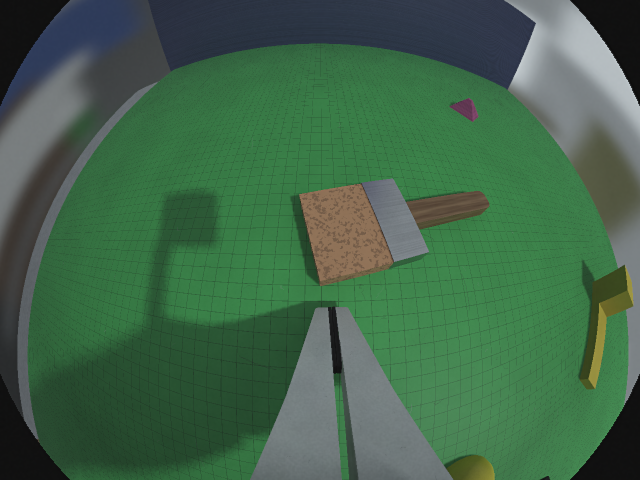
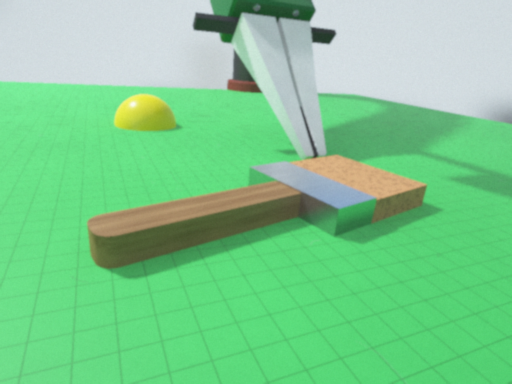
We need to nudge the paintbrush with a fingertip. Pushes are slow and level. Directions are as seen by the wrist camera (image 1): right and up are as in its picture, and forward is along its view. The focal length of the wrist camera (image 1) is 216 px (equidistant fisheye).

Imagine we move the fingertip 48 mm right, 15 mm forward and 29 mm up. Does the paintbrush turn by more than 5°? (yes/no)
no
